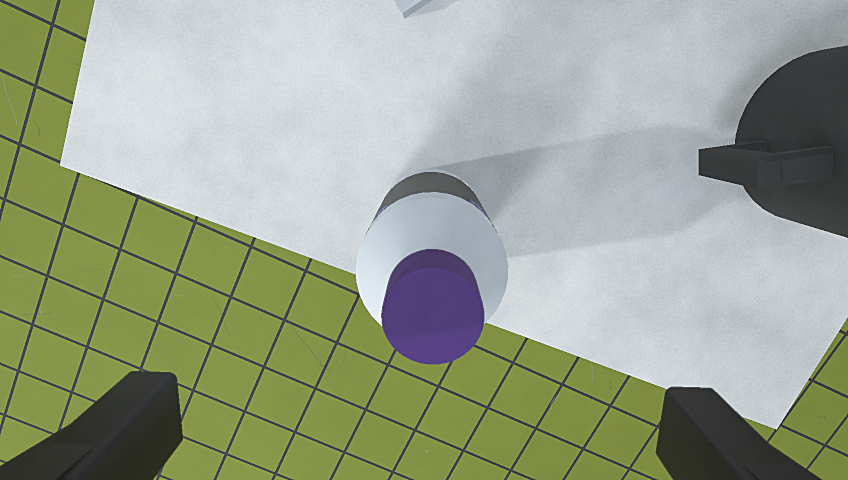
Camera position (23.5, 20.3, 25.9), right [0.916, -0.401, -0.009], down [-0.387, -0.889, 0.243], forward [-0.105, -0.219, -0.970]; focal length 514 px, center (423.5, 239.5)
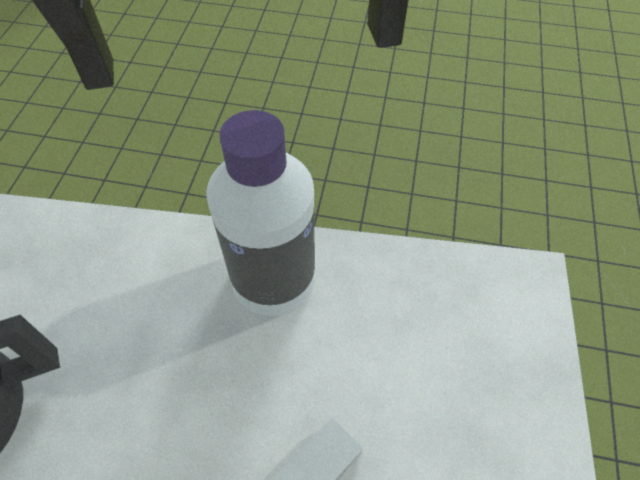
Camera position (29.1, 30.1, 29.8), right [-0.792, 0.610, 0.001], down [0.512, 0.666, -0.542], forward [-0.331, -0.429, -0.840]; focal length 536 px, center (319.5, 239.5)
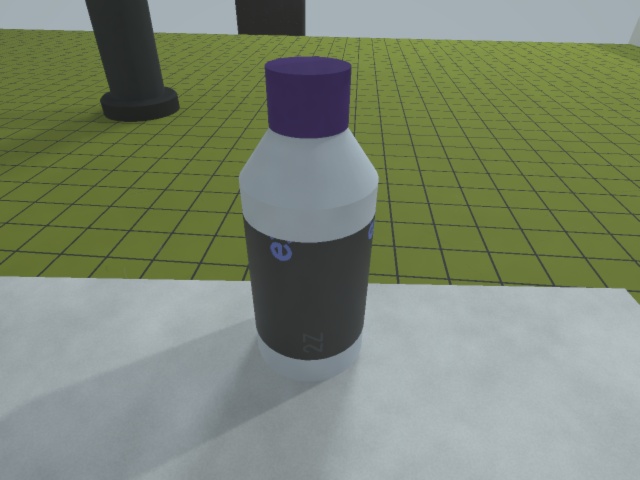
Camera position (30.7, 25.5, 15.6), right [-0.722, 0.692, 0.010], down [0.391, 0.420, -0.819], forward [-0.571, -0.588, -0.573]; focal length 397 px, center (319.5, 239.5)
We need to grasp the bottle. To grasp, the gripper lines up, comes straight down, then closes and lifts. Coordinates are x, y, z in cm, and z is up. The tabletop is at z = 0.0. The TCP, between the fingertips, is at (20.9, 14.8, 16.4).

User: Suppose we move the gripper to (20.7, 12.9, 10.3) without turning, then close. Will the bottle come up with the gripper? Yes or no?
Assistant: No

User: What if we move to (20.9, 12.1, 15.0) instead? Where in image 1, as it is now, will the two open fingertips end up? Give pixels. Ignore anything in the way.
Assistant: (264, 466) and (667, 478)

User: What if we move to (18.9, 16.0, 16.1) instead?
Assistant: (75, 390) and (542, 403)
